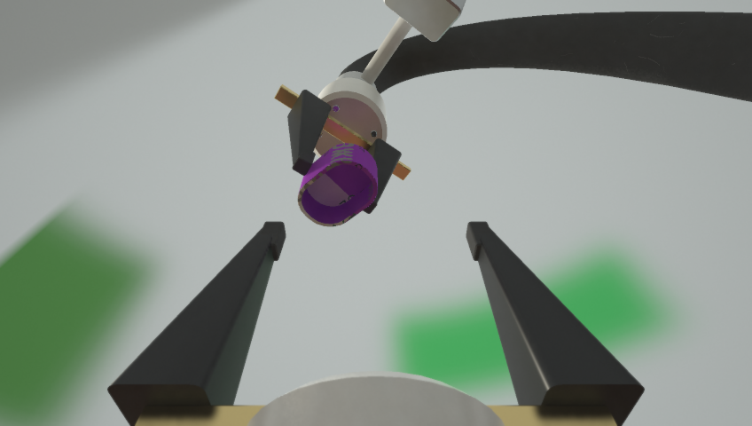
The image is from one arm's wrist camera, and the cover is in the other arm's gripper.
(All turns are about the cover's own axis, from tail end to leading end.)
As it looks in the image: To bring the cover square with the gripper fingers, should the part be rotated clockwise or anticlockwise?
anticlockwise

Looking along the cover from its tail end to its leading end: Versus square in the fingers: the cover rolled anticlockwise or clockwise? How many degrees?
15.1° anticlockwise

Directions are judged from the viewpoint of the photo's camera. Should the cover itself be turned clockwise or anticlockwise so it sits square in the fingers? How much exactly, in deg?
15.1° anticlockwise
